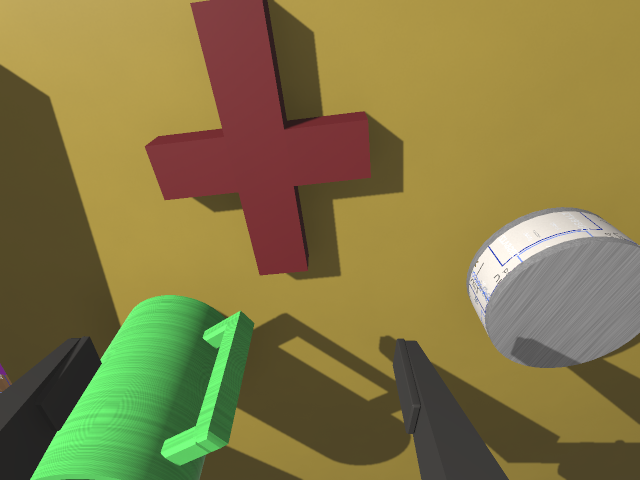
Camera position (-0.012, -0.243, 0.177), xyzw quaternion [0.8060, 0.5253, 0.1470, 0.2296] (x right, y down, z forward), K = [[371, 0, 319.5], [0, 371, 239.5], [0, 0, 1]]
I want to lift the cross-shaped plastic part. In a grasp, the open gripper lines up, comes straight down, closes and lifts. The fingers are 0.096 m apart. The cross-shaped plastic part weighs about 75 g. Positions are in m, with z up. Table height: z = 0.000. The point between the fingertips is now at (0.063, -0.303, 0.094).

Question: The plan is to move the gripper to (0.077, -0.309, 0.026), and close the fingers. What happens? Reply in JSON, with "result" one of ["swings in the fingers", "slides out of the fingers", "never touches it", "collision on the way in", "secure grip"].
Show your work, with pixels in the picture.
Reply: Open fingertips: (177, 264) and (369, 265)
Their height above the table: 0.026 m
Way in: clear.
Between the pads: nothing. They close 0.010 m short of it.
Answer: {"result": "never touches it"}

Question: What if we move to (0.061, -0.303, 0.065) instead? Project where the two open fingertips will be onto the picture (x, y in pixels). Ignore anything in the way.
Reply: (132, 286) and (380, 288)

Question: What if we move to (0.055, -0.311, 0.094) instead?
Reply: (60, 340) and (362, 342)
